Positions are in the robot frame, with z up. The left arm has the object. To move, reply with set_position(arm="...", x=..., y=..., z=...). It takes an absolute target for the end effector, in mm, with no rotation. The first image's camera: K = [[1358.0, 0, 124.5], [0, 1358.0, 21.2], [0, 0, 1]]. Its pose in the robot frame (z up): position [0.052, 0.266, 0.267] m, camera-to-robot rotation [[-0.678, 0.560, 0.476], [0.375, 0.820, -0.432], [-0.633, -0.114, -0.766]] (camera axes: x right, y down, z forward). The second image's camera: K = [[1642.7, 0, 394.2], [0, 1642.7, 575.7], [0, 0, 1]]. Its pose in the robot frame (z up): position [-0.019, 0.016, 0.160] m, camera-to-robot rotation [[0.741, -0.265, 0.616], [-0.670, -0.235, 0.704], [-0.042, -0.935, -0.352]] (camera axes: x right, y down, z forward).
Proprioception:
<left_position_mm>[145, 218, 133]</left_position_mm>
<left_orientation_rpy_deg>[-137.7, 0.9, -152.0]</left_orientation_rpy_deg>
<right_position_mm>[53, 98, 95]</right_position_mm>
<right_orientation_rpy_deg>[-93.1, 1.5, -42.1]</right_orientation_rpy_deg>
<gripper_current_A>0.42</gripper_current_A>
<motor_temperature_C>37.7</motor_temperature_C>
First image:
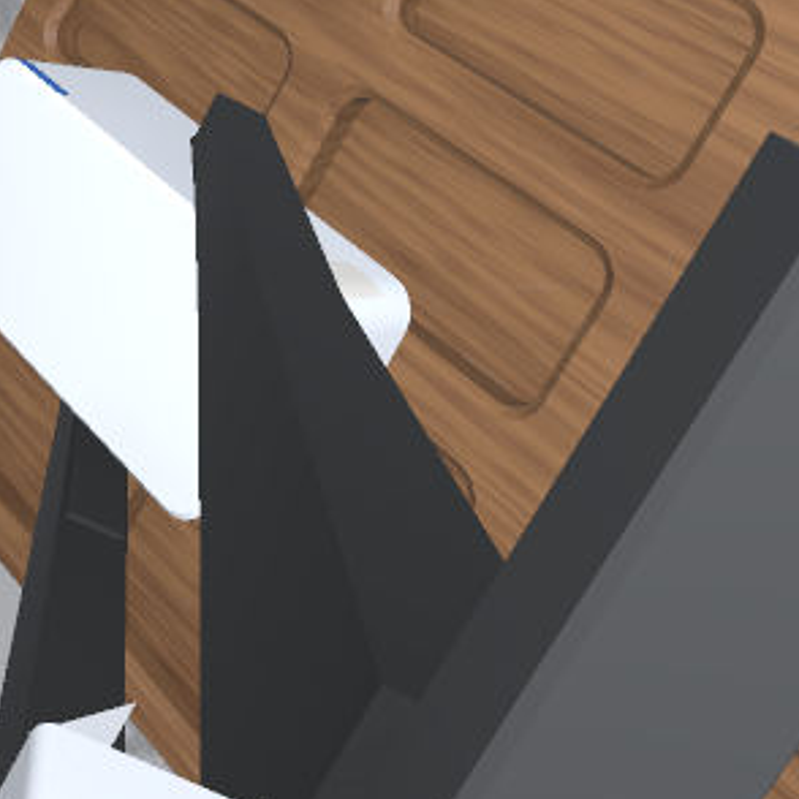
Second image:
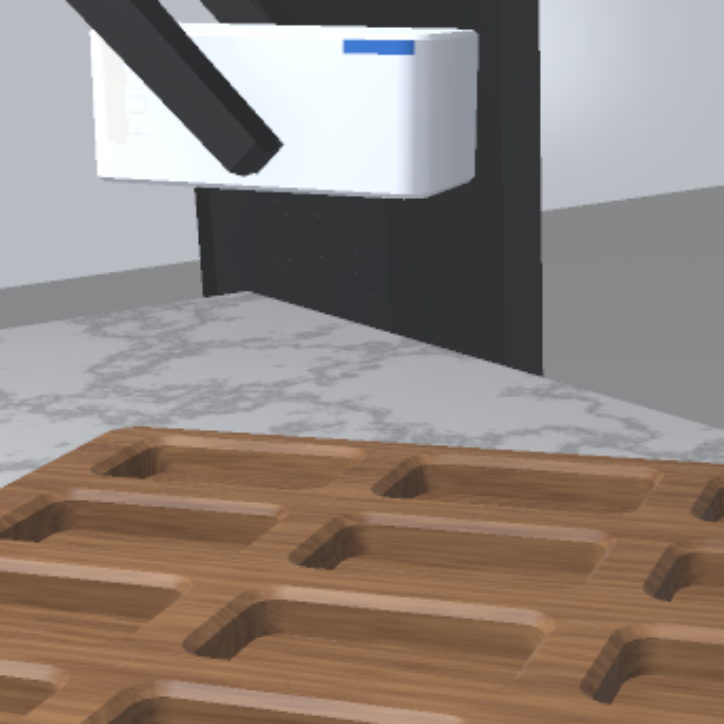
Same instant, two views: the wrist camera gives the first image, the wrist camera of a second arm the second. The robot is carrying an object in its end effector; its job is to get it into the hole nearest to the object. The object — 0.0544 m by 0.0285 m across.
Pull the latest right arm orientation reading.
[-93.1, 1.5, -42.1]

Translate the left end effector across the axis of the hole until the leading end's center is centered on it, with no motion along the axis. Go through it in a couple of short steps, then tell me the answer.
Now at [145, 218, 133]
Move by [7, -6, 0]
x: 145 + 7 = 152
y: 218 - 6 = 212
z: 133 + 0 = 133
Answer: set_position(arm="left", x=152, y=212, z=133)
